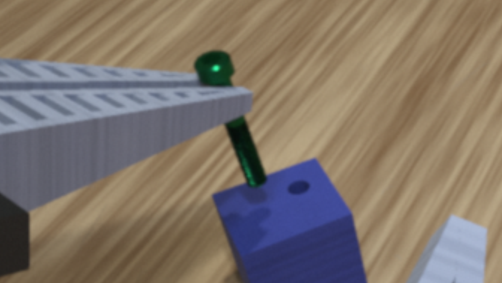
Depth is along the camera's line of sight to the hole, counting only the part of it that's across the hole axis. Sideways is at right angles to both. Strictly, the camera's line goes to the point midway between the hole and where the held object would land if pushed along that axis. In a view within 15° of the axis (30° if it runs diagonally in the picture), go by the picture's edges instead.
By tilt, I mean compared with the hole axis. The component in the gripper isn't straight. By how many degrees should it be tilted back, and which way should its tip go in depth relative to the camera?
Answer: 2°, tip toward the camera

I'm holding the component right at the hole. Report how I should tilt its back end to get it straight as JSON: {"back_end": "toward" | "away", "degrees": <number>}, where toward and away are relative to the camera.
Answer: {"back_end": "away", "degrees": 2}

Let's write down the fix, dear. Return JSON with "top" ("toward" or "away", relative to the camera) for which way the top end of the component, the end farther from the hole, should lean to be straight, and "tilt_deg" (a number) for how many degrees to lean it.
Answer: {"top": "away", "tilt_deg": 2}

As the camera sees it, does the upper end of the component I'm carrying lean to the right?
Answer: No

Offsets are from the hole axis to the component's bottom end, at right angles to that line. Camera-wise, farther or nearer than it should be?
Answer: Nearer

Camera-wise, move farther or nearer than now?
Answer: Farther

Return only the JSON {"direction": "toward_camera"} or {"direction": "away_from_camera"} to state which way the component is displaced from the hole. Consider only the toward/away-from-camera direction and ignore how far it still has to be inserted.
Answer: {"direction": "toward_camera"}

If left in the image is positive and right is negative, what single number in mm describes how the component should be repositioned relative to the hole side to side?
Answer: -10.7 mm
